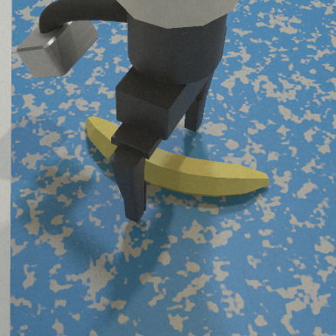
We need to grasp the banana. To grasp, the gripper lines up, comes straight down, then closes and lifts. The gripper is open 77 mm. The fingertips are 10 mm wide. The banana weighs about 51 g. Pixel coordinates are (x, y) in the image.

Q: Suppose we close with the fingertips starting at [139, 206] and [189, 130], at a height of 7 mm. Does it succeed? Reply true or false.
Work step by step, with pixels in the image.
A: Way in: clear.
The fingers overlap it by 17 mm from their tips.
Width at the pads: 28 mm
Once gripped, the pads press on it about 5° from head-on.
Weight: about 51 g
Center of mass: [165, 163], 6 mm horizontally from the middle of where it's gripped
The pads can hold that.
Answer: true
